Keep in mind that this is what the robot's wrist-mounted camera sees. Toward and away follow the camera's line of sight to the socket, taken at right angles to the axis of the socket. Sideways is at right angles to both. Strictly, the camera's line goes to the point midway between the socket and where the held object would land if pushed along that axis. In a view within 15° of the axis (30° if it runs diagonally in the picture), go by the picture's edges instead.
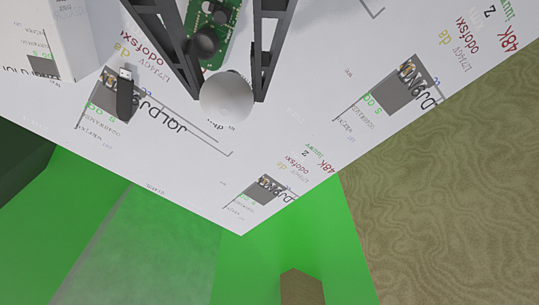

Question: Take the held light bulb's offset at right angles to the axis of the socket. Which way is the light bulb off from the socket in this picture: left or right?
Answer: right

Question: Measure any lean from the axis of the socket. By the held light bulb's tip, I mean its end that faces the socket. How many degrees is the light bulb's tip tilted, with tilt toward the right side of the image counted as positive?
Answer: -2°

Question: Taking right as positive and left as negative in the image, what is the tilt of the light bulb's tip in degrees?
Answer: -2°
